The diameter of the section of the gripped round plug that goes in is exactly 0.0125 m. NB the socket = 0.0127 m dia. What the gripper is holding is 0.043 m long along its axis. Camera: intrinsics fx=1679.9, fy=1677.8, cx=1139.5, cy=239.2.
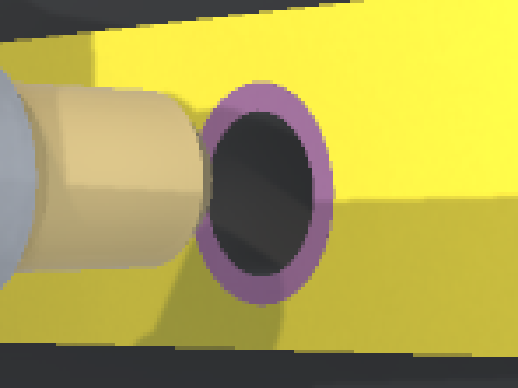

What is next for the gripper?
Shift the gripped round plug 1.0 mm down in the image and 2.6 mm away from the camera. Then guide it straight in.
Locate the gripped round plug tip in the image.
[174, 179]
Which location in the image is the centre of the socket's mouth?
[259, 193]
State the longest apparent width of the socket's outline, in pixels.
165 px
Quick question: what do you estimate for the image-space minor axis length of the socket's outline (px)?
106 px
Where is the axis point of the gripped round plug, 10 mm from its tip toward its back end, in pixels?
[26, 177]
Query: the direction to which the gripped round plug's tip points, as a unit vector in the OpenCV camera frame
[0.47, -0.02, 0.88]
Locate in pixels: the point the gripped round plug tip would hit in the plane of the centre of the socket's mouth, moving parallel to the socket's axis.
[281, 180]
